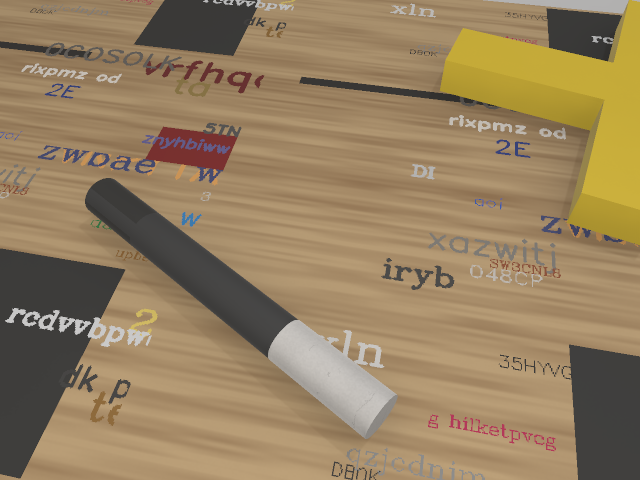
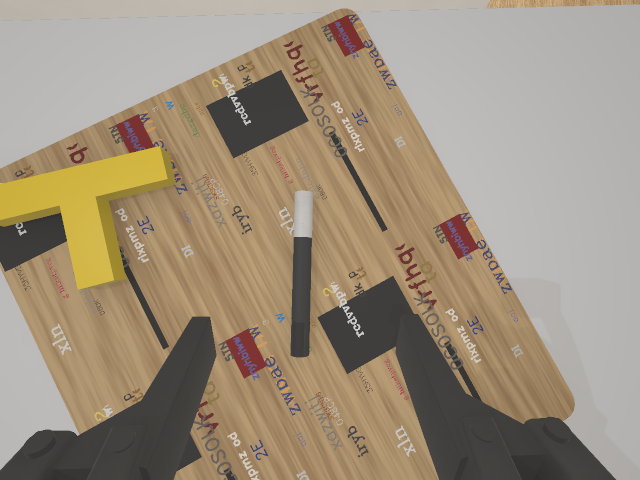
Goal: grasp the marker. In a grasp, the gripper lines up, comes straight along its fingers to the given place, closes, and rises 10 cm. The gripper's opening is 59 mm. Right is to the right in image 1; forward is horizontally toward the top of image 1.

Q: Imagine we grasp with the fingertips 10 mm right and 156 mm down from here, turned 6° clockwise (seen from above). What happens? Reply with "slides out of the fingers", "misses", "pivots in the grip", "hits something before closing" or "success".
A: misses
